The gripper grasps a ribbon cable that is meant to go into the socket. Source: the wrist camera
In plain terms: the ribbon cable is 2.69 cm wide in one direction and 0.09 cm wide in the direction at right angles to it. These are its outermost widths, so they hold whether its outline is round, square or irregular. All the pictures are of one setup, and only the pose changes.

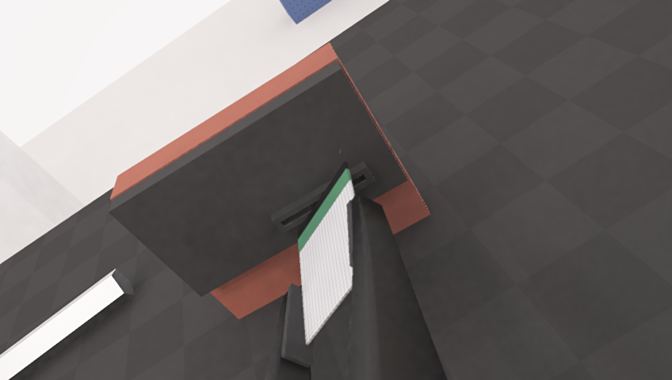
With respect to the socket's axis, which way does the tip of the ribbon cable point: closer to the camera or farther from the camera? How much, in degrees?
2 degrees farther
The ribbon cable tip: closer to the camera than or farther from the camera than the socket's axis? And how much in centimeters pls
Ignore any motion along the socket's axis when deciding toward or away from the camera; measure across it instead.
0.2 cm closer
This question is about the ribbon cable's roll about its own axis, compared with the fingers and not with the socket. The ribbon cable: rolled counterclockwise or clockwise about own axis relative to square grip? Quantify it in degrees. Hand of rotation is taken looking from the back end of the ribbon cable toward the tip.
0 degrees
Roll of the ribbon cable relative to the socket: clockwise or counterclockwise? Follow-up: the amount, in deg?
29 degrees counterclockwise
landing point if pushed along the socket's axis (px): [320, 196]
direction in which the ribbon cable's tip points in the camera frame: [-0.09, -0.54, 0.84]

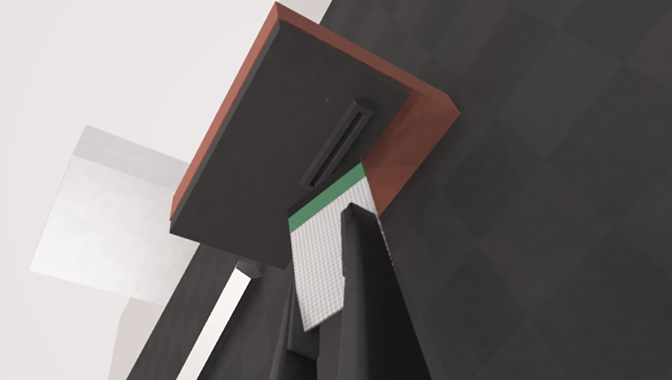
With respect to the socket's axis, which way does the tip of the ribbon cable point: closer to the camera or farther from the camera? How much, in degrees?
2 degrees closer
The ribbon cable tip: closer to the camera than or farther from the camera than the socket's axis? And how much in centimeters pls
0.3 cm farther
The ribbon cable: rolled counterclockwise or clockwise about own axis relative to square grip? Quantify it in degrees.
17 degrees clockwise
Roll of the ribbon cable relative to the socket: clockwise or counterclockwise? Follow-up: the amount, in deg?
17 degrees clockwise
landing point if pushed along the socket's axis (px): [318, 163]
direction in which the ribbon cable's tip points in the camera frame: [-0.13, -0.63, 0.76]

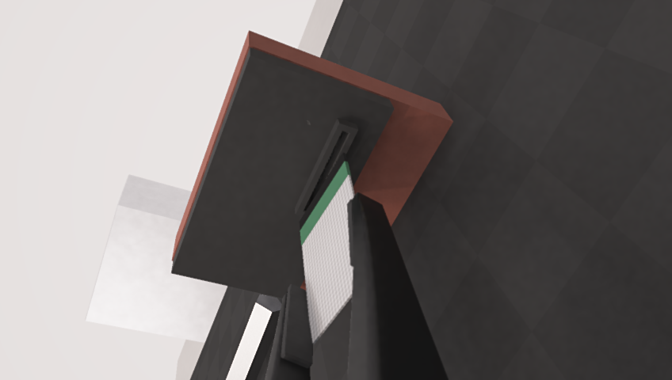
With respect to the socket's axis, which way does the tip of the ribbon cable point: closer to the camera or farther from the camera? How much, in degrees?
5 degrees closer
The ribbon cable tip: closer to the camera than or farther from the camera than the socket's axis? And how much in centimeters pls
0.3 cm farther
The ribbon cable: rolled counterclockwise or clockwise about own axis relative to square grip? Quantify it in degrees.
3 degrees counterclockwise
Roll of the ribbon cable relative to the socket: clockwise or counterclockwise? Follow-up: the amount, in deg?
3 degrees clockwise
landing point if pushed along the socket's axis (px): [320, 183]
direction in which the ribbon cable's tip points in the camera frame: [-0.11, -0.63, 0.77]
